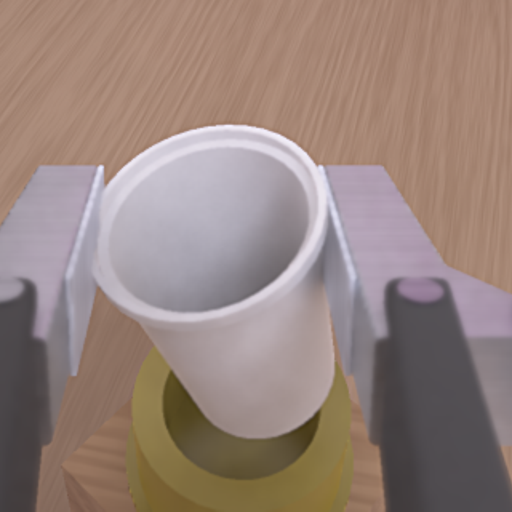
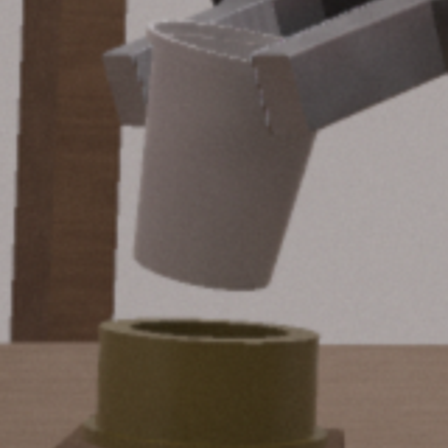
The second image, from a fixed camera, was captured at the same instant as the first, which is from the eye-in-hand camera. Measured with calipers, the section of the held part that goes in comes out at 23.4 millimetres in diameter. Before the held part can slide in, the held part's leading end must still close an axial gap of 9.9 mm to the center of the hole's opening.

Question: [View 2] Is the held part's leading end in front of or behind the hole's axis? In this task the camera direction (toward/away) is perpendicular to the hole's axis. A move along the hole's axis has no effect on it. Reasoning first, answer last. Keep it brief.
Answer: View 2: tip at (201, 268), hole at (209, 329)
View 1: tip at (262, 366), hole at (241, 400)
Let g be the gap along the axis, d the offset away from view 2's camera, and s the offset to the right in view 2
s ≈ -1.8 mm
In view 2 it looks 10.1 mm out along the axis: 0.99 g + 0.1 d = 10.1
In view 1 it looks 3.1 mm across the axis (right is positive): 0.84 d - 0.55 s = 3.1
Solving: g = 9.9 mm, d = 2.5 mm
=> behind
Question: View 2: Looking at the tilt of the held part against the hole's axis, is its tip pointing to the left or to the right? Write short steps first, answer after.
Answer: Tip at (201, 268)
30 mm back along its center line: (237, 94)
If it were straight, that would be at (209, 87)
The difference has a component of 27.8 px to the right
At about 6.08 px/mm, that's 27.8 / 6.08 = 4.6 mm
Its top leans asin(4.6 / 30) = 9° that way, so its tip points to the left
=> left
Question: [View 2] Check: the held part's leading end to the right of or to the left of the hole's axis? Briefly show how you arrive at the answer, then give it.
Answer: Tip at (201, 268), hole at (209, 329)
Gap along the axis ≈ 9.9 mm
Pushed straight in, it lands at (199, 327)
Its miss has a component of 10.9 px to the left
Scale that way ≈ 6.01 px/mm
Offset = 10.9 / 6.01 = 1.8 mm
=> left
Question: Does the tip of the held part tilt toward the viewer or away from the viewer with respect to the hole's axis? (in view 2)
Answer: away
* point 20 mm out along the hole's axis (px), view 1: (244, 329)
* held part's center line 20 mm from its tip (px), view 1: (234, 293)
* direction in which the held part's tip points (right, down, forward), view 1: [0.24, 0.76, 0.60]
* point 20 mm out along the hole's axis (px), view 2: (215, 209)
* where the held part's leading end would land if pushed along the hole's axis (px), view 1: (260, 400)
